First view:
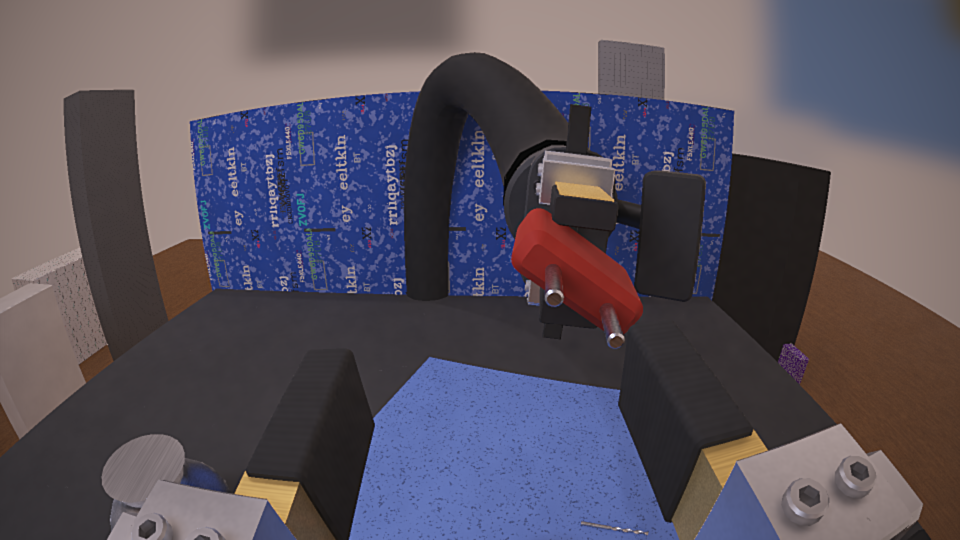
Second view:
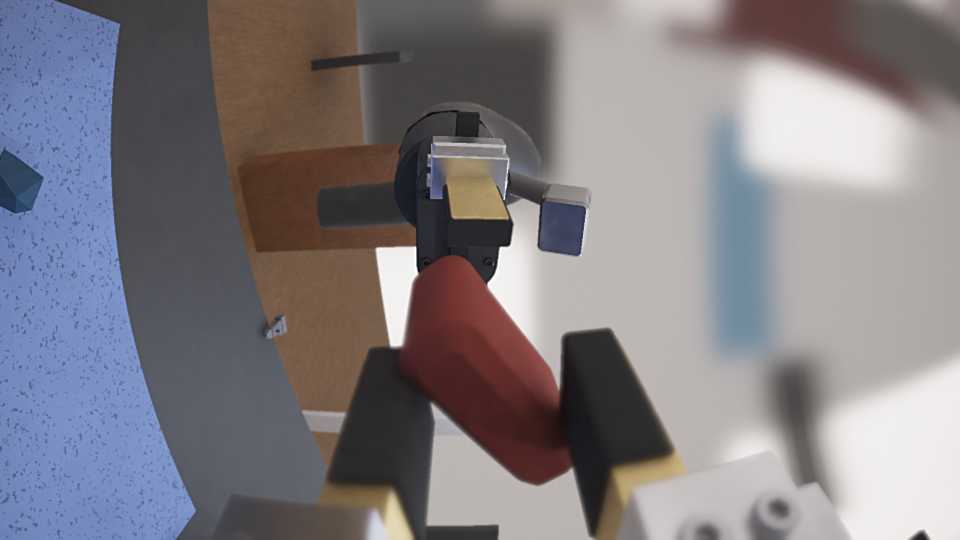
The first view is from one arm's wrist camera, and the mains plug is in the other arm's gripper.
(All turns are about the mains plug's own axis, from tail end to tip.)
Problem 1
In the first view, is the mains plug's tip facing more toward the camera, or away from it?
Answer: Toward
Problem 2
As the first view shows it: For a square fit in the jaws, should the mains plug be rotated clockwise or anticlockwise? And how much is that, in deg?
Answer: 30° anticlockwise
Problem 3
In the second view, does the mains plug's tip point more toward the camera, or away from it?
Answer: Away
